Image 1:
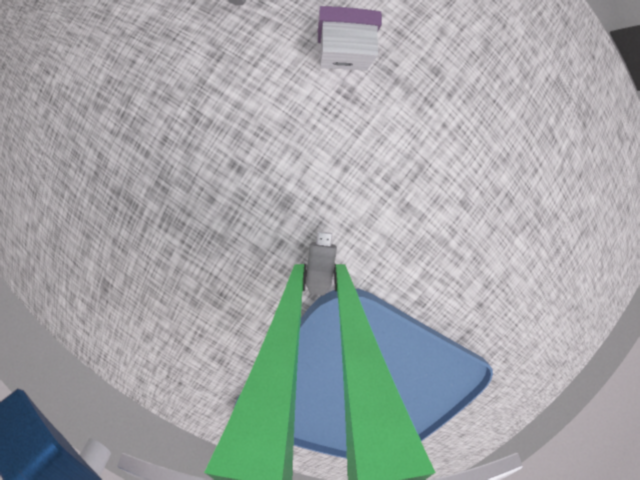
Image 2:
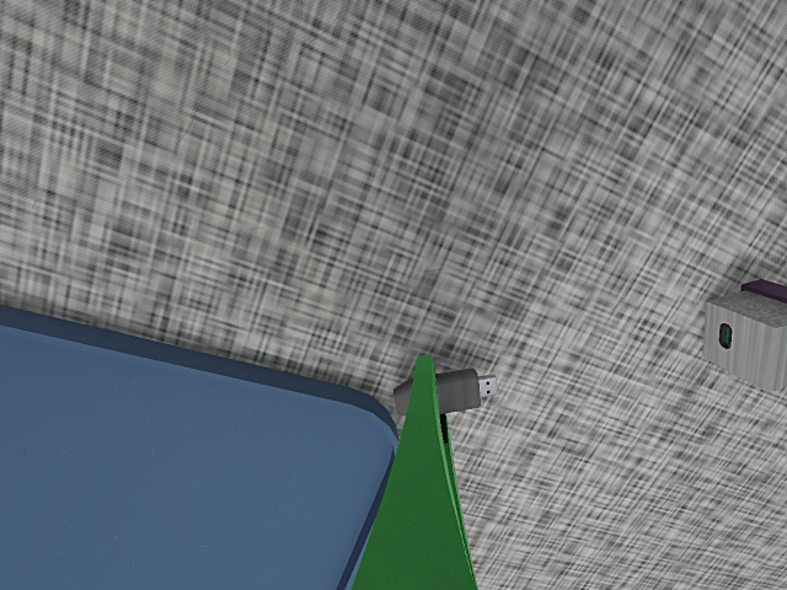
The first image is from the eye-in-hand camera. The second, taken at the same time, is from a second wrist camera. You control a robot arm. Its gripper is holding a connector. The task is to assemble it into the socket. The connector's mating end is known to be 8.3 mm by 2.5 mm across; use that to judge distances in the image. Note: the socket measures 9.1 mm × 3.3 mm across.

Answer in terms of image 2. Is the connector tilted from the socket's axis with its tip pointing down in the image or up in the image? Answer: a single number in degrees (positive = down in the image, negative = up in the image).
5
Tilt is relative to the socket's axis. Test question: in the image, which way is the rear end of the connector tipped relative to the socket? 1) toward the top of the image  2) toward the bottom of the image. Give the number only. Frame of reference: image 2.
1
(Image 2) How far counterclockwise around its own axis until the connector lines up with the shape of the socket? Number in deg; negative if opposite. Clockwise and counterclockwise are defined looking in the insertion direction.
-2
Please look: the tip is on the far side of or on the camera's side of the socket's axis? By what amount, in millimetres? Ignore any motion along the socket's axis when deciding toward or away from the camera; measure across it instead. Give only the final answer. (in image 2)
Camera's side, 6 mm
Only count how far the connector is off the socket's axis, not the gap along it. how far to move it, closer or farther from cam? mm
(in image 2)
farther, 6 mm
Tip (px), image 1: (325, 232)
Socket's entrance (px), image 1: (342, 64)
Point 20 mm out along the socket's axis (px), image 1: (342, 99)
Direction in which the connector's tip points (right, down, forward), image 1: [0.12, -0.94, -0.32]
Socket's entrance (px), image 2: (725, 336)
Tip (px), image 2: (496, 384)
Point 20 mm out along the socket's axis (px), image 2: (675, 350)
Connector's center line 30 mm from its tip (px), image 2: (414, 398)
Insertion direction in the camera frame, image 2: [0.97, -0.26, 0.03]
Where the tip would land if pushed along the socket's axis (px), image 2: (730, 319)
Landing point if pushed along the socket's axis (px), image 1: (327, 62)
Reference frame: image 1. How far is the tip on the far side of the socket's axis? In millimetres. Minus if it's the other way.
-2
